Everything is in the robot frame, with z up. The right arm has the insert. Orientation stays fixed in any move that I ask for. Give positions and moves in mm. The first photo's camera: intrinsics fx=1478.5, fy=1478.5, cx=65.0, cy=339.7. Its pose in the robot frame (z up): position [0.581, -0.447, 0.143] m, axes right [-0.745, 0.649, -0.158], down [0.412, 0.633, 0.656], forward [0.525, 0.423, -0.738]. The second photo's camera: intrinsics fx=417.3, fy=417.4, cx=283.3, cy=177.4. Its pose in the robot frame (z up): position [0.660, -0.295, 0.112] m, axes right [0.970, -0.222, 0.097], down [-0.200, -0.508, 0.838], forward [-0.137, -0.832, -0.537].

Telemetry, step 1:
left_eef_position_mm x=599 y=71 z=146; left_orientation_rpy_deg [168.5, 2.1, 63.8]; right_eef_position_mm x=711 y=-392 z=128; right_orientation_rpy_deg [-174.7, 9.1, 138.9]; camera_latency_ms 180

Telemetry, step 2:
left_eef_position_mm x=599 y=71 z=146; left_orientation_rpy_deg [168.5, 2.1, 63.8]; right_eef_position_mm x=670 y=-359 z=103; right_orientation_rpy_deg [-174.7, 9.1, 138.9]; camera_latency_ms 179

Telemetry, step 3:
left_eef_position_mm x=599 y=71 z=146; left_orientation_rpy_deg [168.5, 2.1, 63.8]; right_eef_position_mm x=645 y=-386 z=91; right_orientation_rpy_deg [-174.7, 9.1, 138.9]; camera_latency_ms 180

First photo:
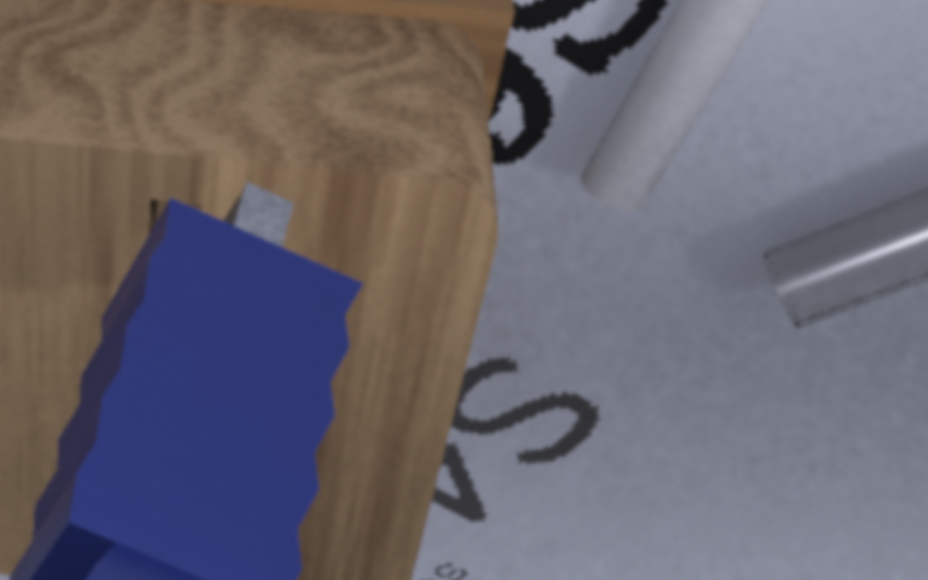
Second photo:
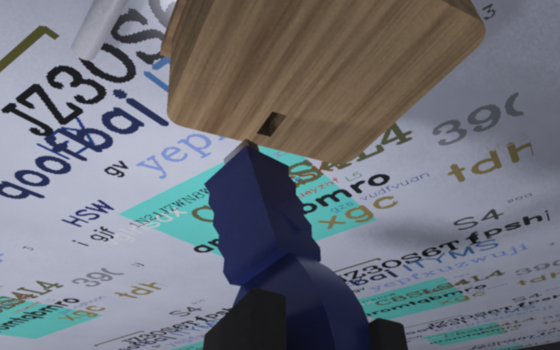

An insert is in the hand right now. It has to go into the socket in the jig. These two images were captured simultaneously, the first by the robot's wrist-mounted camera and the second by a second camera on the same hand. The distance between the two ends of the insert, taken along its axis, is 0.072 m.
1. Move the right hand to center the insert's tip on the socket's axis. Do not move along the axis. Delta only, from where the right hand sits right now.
x=10 y=1 z=0
